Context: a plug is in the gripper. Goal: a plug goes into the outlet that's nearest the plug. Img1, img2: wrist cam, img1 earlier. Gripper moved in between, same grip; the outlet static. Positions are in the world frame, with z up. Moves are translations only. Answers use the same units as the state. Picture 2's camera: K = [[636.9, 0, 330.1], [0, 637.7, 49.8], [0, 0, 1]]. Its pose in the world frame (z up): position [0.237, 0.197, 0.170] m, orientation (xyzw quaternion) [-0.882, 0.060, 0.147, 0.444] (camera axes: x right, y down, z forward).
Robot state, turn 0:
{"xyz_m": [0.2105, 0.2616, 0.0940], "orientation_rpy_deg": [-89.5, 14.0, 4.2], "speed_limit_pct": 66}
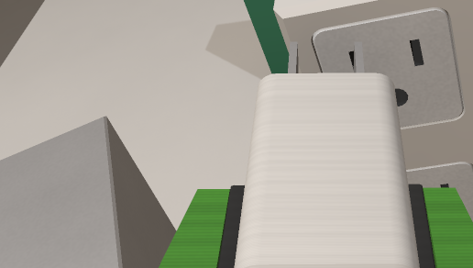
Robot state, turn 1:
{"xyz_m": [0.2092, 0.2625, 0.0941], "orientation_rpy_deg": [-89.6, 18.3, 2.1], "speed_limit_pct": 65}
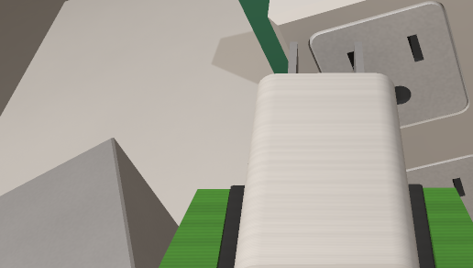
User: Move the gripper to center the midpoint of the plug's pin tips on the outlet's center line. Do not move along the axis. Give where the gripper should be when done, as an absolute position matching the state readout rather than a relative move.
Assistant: [0.2217, 0.2630, 0.0878]
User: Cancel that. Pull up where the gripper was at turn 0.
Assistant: [0.2105, 0.2616, 0.0940]
